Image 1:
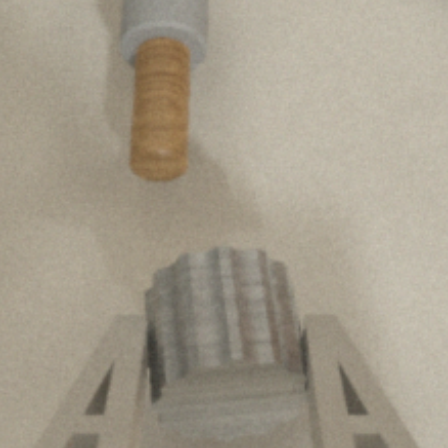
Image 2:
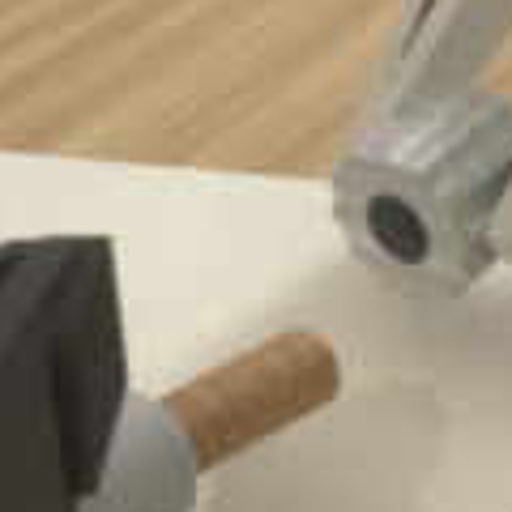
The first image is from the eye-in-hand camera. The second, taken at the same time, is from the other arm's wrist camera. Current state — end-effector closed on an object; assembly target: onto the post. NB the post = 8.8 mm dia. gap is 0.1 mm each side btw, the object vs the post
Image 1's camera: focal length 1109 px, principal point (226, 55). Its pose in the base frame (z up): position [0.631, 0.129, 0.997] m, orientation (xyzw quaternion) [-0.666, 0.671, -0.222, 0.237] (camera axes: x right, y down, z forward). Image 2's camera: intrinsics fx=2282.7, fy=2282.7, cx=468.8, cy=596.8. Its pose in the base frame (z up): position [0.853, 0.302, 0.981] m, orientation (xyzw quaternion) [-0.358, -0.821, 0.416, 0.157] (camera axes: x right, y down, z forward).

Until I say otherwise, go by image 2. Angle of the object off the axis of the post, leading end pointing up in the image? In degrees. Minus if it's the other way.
-9.7
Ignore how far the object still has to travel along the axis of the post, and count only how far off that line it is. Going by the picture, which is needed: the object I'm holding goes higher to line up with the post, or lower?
lower
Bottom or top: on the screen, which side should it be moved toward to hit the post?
bottom
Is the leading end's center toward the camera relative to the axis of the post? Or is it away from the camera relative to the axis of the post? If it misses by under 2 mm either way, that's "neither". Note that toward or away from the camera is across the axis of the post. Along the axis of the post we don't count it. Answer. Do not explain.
Away
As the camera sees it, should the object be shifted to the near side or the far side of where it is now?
the near side
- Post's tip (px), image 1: (158, 168)
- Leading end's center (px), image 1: (218, 290)
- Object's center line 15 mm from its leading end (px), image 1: (231, 392)
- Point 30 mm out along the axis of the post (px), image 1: (150, 362)
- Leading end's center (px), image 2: (397, 229)
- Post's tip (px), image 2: (315, 362)
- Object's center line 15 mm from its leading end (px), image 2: (477, 162)
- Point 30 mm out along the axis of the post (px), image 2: (509, 256)
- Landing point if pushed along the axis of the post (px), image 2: (253, 303)
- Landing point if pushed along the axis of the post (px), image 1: (219, 154)
